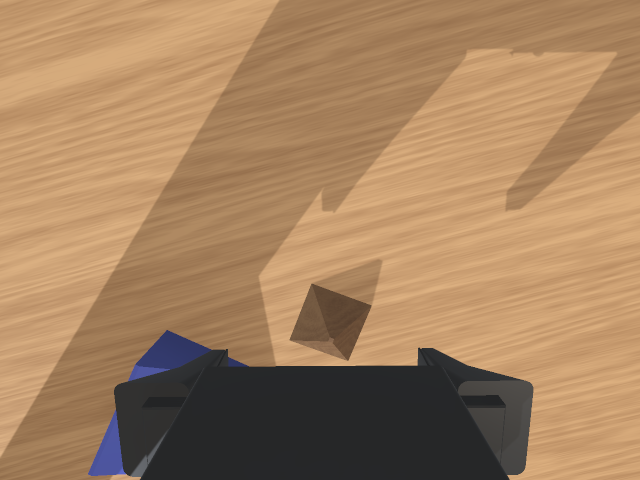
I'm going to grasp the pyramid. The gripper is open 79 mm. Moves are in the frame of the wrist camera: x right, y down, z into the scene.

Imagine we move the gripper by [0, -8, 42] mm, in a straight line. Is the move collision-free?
No.
